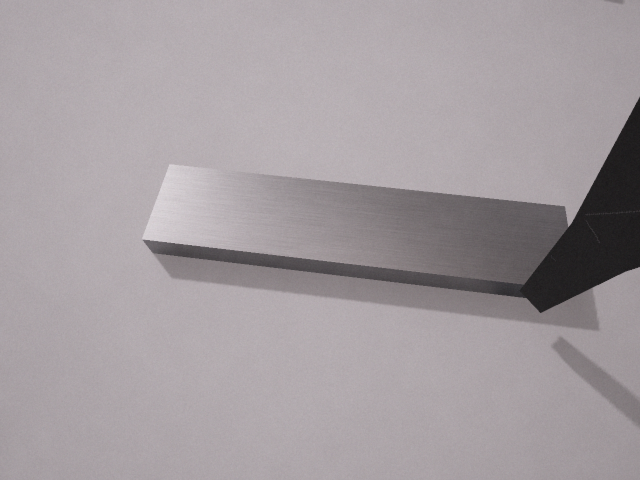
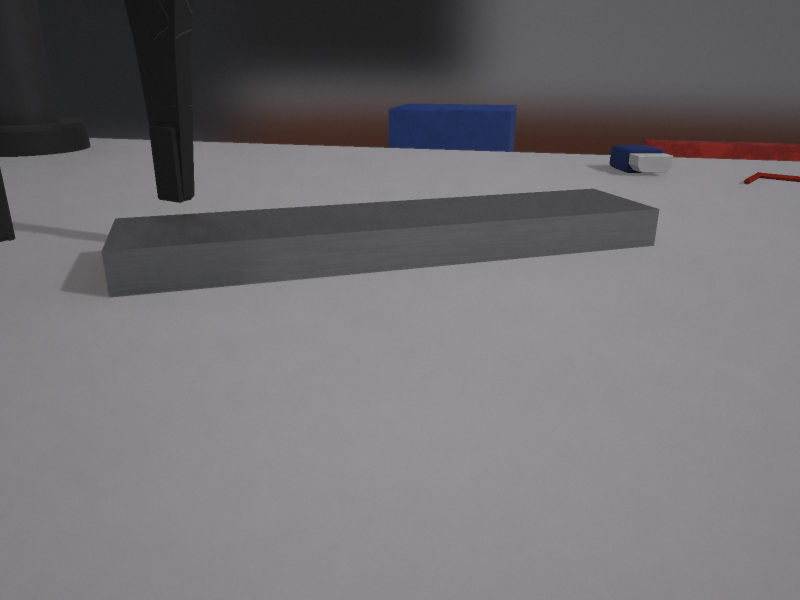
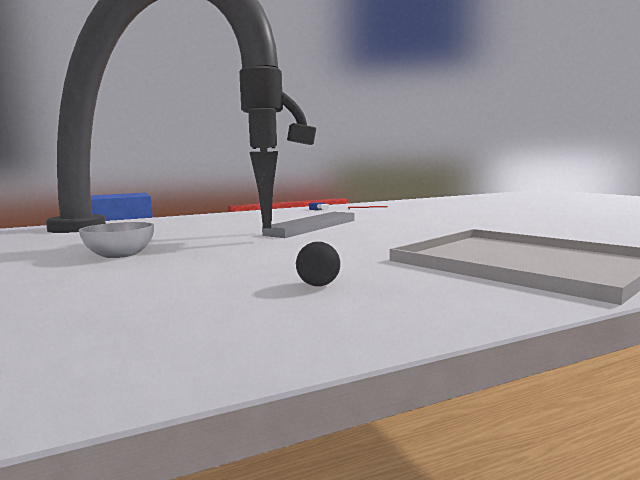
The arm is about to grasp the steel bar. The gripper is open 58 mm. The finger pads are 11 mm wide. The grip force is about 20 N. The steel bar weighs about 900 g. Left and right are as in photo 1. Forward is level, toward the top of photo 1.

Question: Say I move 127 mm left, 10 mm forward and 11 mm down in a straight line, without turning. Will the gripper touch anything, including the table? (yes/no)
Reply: yes
